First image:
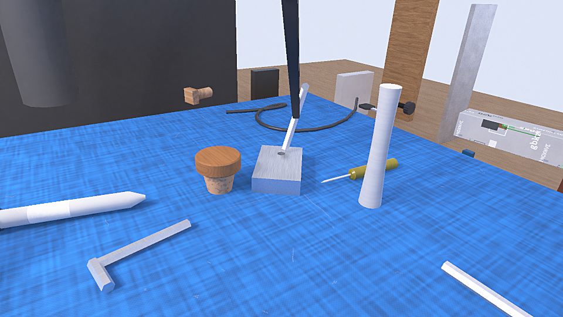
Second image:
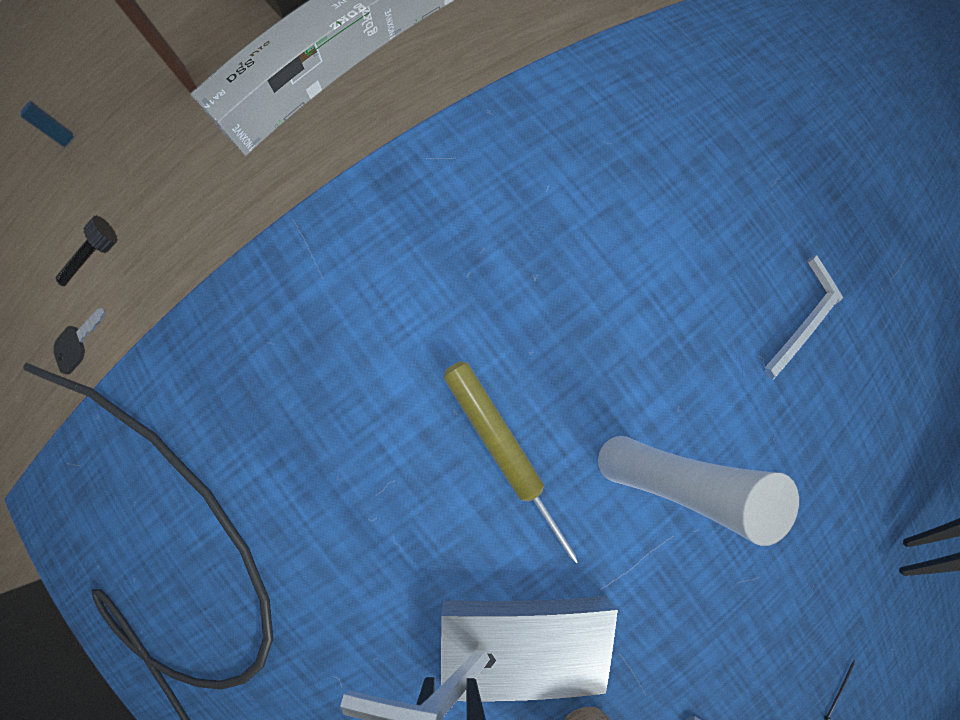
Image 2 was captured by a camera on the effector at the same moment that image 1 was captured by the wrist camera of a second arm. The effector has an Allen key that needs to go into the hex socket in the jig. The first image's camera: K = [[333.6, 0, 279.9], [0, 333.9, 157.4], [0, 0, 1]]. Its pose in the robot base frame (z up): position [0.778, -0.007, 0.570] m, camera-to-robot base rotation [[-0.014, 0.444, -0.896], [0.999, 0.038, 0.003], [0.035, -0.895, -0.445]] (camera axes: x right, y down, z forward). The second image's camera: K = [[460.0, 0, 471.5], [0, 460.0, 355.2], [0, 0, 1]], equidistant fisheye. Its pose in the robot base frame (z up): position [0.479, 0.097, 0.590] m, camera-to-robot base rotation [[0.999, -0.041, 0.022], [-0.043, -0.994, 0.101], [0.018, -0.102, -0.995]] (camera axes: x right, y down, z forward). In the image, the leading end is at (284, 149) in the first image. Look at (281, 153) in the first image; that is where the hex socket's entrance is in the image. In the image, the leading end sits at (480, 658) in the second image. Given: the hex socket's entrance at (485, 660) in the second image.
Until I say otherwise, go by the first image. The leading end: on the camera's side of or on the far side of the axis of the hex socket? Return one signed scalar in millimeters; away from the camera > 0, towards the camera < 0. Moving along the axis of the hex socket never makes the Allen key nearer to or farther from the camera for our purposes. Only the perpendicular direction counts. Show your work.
The first image: leading end at (284, 149), hex socket at (281, 153)
The second image: leading end at (480, 658), hex socket at (485, 660)
Let g be the gap along the axis, d the offset away from the first image's camera, and s the offset to the right in the first image
s ≈ 3.4 mm
In the first image it looks 3.7 mm out along the axis: 0.9 g + 0.43 d = 3.7
In the second image it looks -1.8 mm across the axis (right is positive): -1.0 d + 0.05 s = -1.8
Solving: g = 3.2 mm, d = 2.0 mm
=> 2.0

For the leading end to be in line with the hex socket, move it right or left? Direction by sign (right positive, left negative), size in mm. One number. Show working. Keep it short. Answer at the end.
Leading end at (284, 149), hex socket at (281, 153)
Gap along the axis ≈ 3.2 mm
Pushed straight in, it lands at (284, 152)
Its miss has a component of 3.4 px right
Scale that way ≈ 1.02 px/mm
Offset = 3.4 / 1.02 = 3.3 mm
=> -3.3

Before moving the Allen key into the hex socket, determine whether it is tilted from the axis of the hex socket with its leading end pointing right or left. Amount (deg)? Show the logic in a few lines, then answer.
Leading end at (284, 149)
50 mm back along its center line: (300, 100)
If it were straight, that would be at (287, 100)
The difference has a component of 14.1 px right
At about 1.07 px/mm, that's 14.1 / 1.07 = 13.2 mm
Its back end leans asin(13.2 / 50) = 15° that way, so its leading end points left
=> 15° left

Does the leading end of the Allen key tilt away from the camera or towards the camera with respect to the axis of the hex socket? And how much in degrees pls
15° towards
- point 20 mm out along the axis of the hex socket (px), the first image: (282, 134)
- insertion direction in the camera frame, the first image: [-0.04, 0.90, 0.44]
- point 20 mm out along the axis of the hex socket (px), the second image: (488, 688)
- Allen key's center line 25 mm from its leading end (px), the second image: (463, 677)
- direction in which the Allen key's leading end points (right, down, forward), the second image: [0.24, 0.35, 0.91]
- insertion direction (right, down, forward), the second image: [-0.02, 0.10, 0.99]
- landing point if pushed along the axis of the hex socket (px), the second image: (480, 654)

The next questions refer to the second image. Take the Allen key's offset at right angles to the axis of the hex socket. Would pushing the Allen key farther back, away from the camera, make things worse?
No
